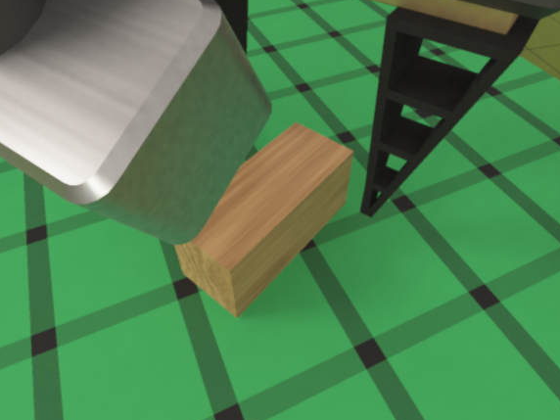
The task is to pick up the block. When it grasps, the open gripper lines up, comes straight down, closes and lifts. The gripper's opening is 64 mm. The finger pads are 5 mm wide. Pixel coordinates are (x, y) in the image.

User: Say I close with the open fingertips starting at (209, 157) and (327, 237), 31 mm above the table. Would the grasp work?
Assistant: Yes.
